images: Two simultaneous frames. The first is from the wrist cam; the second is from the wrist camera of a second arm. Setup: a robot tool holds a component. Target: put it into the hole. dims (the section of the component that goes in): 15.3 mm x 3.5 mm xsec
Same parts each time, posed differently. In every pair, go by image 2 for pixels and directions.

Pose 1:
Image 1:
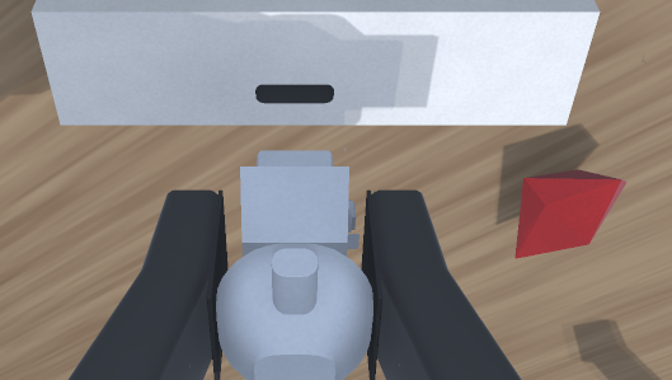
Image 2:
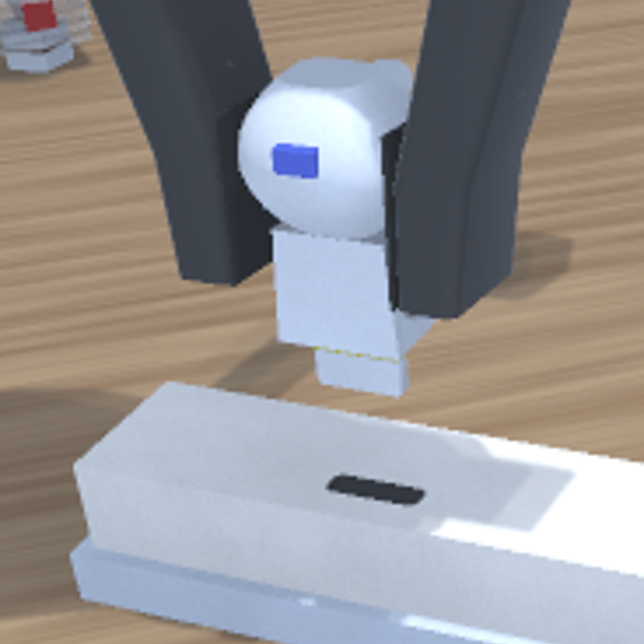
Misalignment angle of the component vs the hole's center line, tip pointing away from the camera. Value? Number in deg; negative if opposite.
0.0
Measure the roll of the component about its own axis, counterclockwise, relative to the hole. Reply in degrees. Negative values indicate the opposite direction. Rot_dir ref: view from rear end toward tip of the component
0.0
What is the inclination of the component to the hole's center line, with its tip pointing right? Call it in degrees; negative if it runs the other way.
0.0
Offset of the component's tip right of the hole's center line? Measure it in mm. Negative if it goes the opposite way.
0.0
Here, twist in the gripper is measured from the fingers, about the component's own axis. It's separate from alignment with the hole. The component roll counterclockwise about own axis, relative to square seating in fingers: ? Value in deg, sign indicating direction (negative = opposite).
0.0
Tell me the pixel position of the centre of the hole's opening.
[375, 490]

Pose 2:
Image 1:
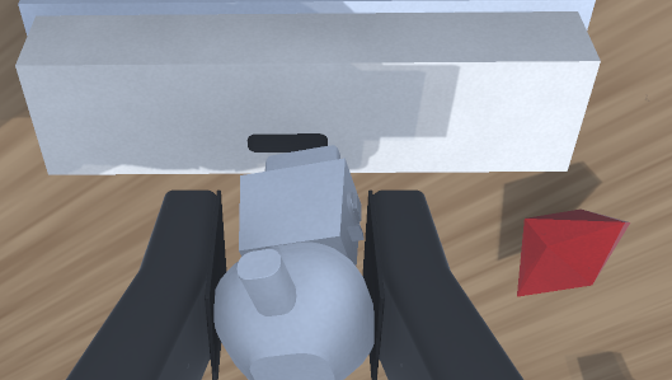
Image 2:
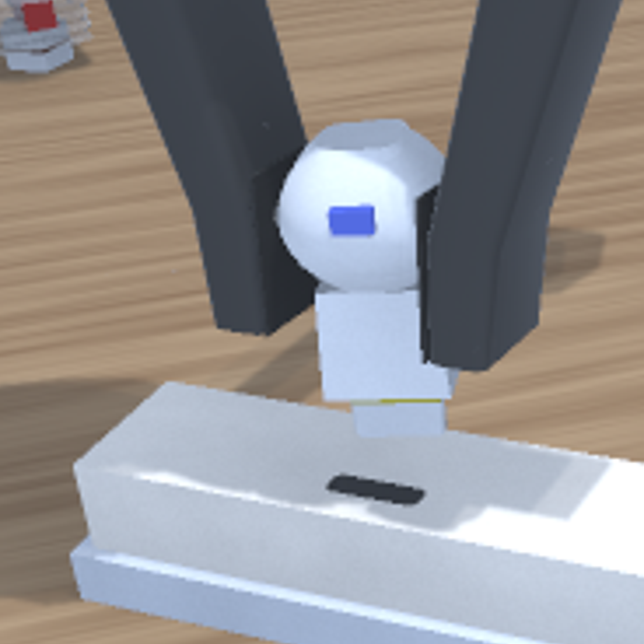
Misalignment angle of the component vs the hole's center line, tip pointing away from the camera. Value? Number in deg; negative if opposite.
-1.3
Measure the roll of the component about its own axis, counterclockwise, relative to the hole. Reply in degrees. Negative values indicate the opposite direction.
15.4
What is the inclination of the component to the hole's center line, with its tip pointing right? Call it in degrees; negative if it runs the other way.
2.1
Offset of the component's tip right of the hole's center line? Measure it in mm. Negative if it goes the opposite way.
5.4
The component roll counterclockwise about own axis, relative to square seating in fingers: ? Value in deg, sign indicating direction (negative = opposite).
15.9
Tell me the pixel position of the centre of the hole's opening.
[375, 490]

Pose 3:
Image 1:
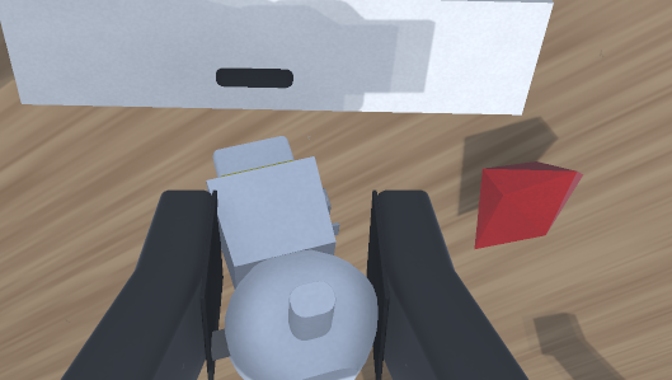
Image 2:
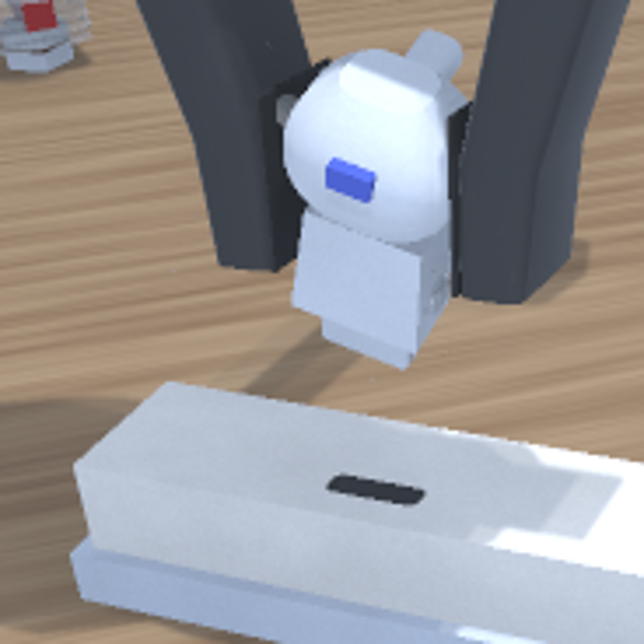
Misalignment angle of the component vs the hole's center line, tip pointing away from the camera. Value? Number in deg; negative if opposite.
18.1
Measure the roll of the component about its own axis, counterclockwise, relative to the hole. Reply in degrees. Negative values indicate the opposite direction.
1.6
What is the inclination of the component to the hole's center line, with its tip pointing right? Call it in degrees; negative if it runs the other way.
-8.3
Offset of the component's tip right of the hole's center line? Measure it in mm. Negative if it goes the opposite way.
1.3
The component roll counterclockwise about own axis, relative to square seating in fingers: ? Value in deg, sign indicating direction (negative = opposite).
-1.7
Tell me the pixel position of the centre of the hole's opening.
[375, 490]

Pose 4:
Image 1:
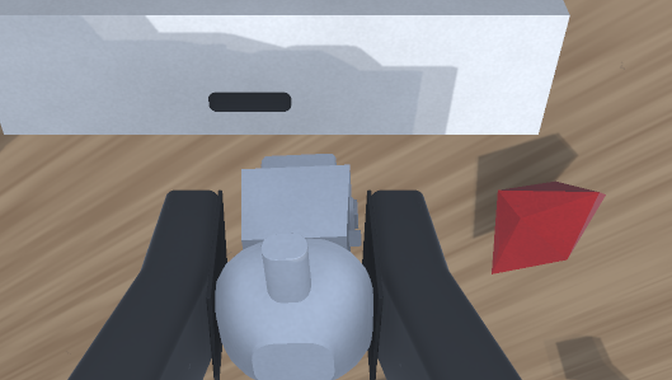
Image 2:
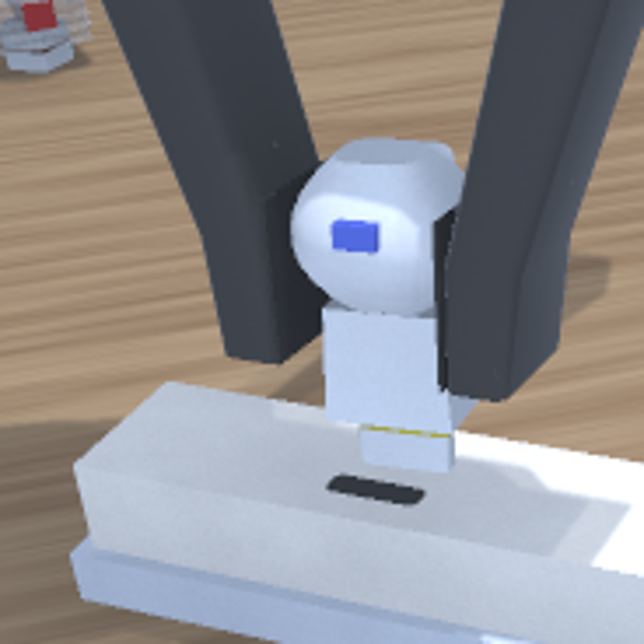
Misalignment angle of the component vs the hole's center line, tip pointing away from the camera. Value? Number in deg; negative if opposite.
-4.0
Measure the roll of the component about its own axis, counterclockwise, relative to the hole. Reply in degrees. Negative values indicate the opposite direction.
4.5
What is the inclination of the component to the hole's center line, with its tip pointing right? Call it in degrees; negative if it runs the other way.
-0.7
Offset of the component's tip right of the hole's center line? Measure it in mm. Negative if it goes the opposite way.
5.8
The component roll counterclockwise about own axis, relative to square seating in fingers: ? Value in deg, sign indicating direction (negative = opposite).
4.5
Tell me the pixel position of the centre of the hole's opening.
[375, 490]

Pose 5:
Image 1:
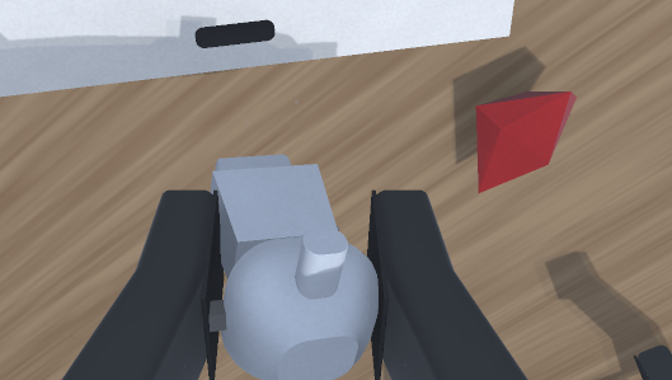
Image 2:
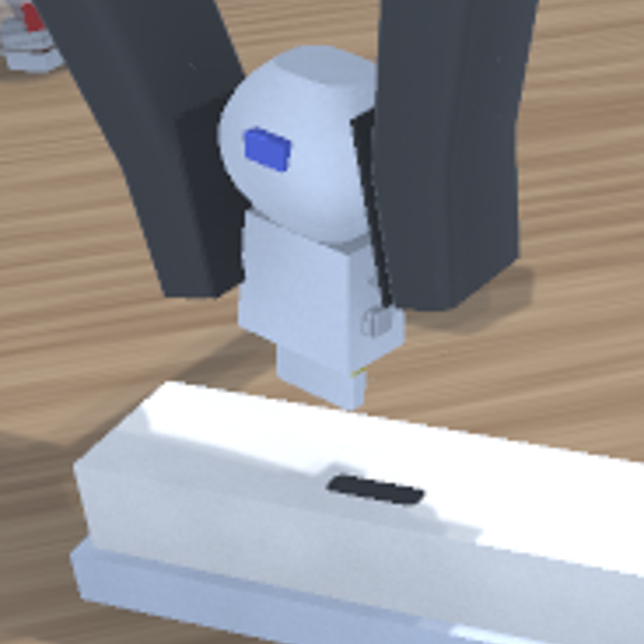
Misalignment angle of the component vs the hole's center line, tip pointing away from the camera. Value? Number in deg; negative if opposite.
2.8
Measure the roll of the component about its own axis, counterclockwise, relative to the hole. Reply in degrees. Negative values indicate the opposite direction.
-12.1
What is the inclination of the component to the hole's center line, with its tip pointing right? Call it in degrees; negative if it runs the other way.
-7.9
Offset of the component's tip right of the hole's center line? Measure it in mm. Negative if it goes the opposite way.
-6.9
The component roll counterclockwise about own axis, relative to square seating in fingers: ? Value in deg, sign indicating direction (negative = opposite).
-8.5
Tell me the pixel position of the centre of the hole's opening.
[375, 490]

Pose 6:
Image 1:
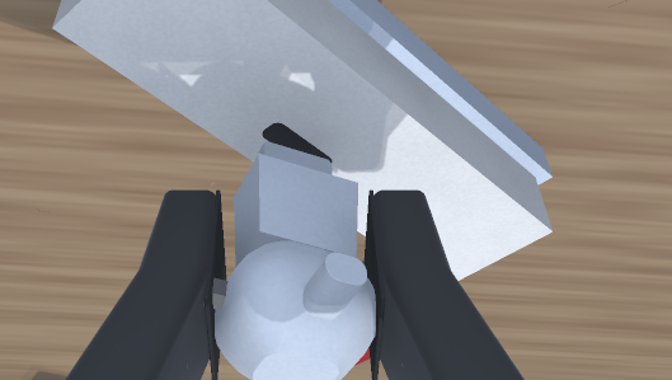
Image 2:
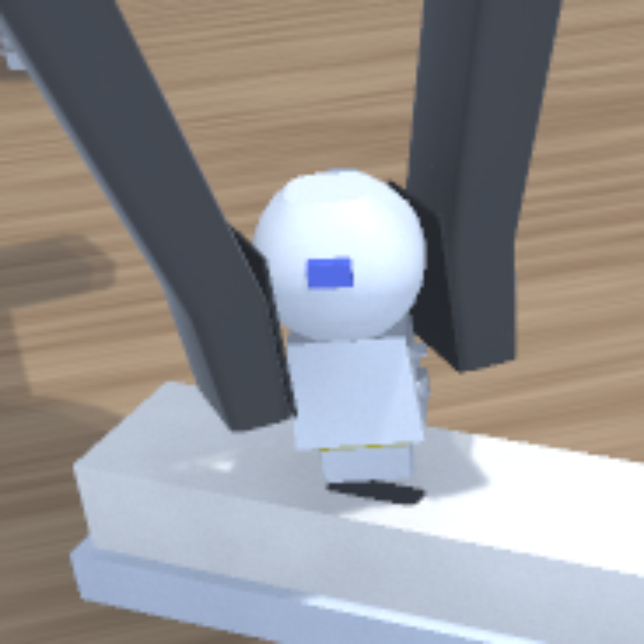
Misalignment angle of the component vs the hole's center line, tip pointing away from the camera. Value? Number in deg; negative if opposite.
-0.8
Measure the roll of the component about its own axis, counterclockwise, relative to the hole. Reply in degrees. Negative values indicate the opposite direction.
22.8
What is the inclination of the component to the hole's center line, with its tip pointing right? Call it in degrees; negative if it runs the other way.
1.5
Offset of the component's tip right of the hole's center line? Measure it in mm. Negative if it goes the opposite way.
-0.6
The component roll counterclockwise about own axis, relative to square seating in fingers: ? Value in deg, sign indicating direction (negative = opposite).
-23.1
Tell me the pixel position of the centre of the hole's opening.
[375, 490]
